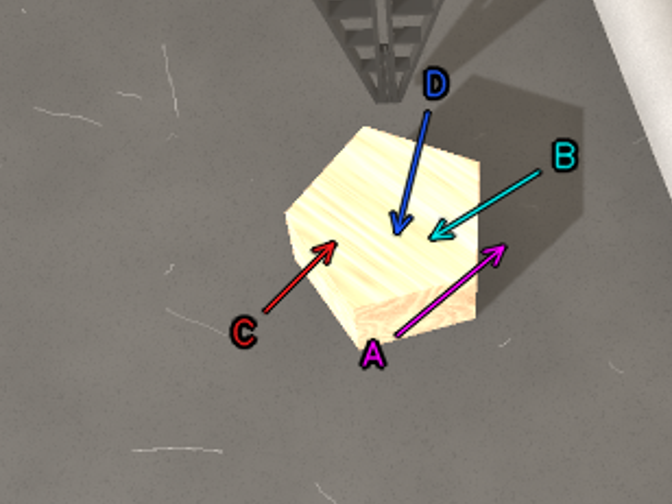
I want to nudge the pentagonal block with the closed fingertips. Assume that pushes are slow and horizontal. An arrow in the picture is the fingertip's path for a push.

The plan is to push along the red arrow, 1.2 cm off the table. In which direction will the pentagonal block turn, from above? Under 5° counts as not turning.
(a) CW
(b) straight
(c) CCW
a
